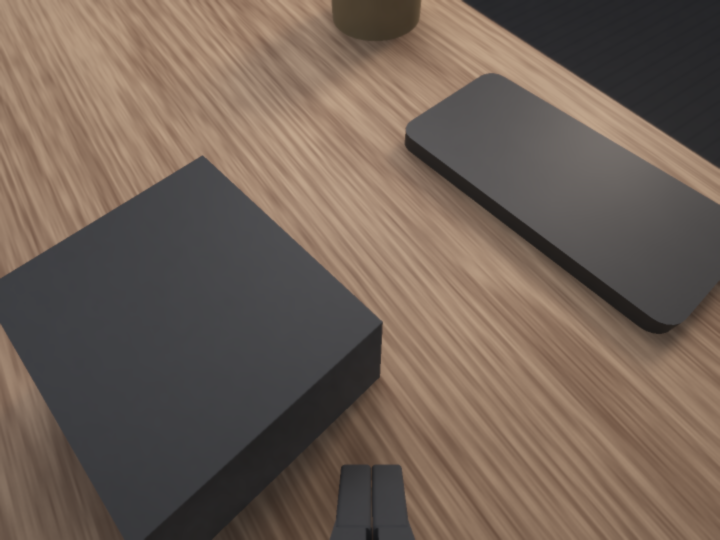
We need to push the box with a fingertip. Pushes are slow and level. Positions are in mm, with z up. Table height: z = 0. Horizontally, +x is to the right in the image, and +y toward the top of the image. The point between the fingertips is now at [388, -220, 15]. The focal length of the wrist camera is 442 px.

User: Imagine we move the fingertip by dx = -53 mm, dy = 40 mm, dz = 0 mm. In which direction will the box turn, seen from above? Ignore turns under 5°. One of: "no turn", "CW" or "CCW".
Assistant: no turn

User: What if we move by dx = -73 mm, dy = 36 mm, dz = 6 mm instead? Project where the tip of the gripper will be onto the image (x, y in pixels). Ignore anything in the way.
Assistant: [172, 374]

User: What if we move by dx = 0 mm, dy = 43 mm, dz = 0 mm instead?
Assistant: [369, 358]
